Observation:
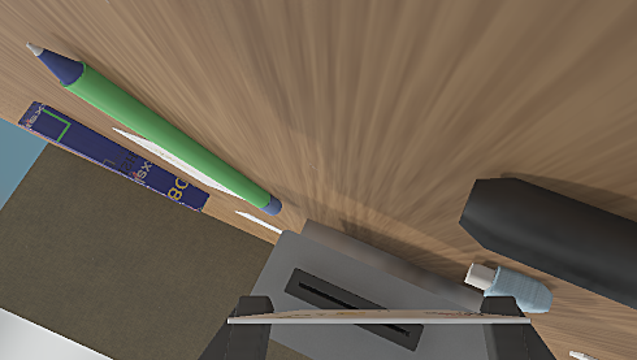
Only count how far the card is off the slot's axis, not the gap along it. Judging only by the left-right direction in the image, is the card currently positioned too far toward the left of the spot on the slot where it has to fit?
No

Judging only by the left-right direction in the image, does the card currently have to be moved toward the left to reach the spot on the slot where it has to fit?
Yes

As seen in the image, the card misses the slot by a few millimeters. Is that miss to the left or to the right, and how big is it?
To the right, 10 mm

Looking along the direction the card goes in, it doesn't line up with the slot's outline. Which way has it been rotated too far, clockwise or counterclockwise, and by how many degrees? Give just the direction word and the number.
counterclockwise 23

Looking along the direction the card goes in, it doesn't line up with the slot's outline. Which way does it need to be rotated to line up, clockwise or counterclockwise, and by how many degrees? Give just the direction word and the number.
clockwise 23
